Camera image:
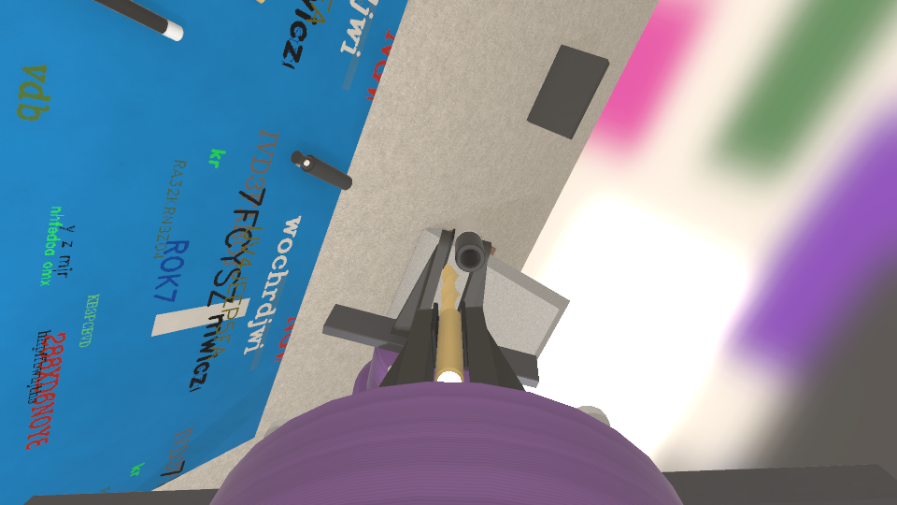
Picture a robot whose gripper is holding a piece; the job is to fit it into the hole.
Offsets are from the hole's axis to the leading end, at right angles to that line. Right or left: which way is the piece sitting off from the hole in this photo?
left

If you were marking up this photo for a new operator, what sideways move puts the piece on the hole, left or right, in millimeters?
Right, 7 mm

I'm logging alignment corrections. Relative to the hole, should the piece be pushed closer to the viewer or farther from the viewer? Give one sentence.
It should be pushed closer to the viewer.

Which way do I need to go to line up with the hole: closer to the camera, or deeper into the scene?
Closer to the camera.
